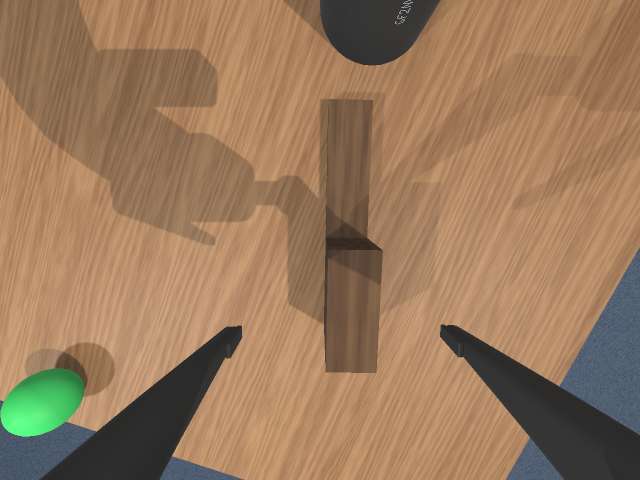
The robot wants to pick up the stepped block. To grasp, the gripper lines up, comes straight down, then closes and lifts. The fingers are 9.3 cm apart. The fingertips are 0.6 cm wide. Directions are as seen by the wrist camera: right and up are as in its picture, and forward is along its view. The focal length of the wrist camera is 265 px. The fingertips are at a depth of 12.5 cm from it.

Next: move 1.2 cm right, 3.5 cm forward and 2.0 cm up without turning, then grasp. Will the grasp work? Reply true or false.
true

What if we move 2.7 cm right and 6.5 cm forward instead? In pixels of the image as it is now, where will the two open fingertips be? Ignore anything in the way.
[306, 300] and [436, 299]

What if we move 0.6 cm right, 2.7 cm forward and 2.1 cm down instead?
[265, 351] and [428, 350]

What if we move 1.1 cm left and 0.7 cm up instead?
[219, 316] and [416, 315]

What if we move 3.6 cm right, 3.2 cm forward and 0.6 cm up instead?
[319, 302] and [475, 301]
